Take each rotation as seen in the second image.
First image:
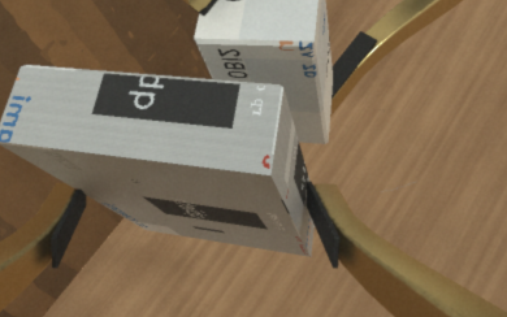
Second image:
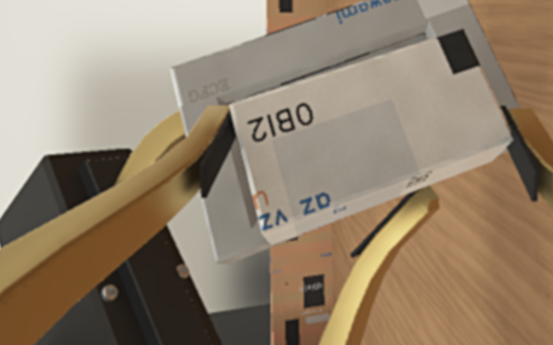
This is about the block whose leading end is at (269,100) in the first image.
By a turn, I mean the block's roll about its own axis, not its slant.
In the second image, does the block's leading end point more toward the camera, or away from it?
away
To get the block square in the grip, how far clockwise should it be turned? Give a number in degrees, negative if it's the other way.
21
